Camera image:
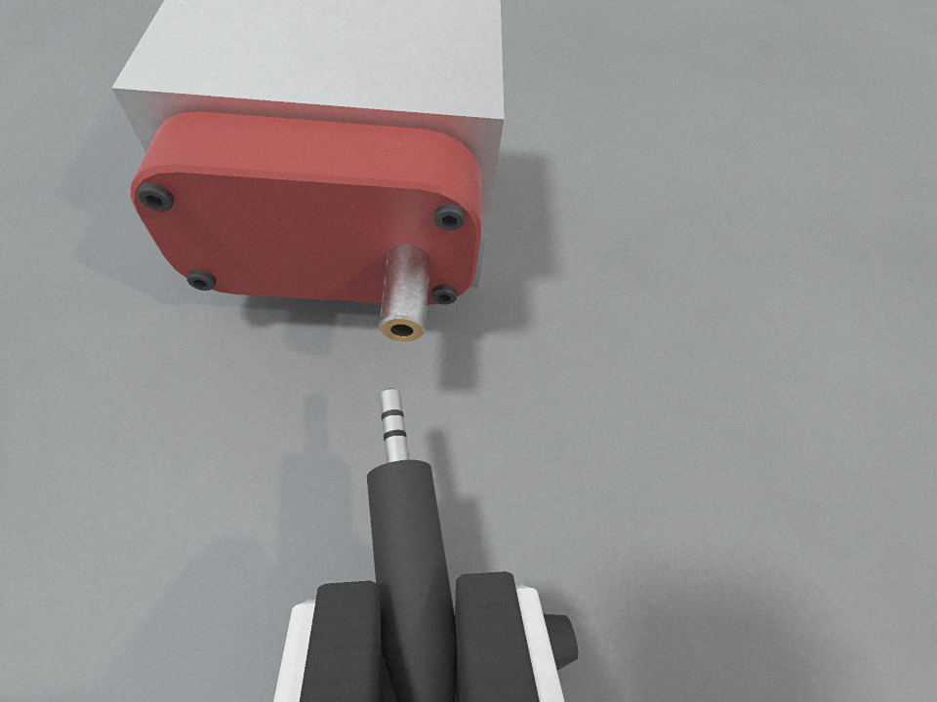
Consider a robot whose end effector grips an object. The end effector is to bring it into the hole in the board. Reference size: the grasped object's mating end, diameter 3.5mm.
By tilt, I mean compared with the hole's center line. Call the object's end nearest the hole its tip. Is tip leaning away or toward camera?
away

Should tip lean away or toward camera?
toward

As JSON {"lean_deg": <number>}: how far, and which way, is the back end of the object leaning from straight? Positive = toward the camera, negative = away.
{"lean_deg": 4}

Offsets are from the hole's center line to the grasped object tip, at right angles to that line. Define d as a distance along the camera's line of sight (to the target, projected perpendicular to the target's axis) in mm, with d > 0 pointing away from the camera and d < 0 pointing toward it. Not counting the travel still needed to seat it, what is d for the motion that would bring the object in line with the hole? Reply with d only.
-6

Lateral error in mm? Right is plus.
-1 mm

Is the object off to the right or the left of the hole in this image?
The left

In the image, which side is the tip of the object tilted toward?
Left

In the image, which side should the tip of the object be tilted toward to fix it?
Right
